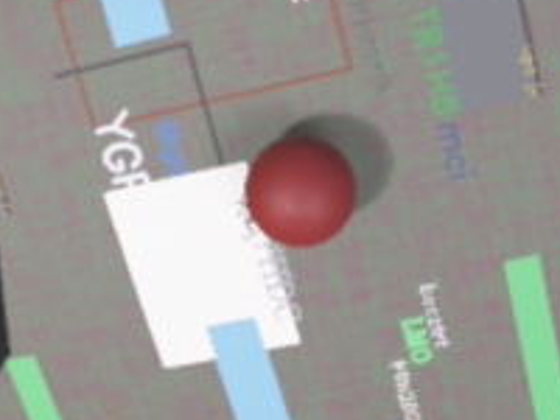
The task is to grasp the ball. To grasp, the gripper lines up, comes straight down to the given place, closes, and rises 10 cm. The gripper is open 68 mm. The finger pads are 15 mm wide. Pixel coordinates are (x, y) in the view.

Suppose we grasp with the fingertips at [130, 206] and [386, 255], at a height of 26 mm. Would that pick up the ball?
No.
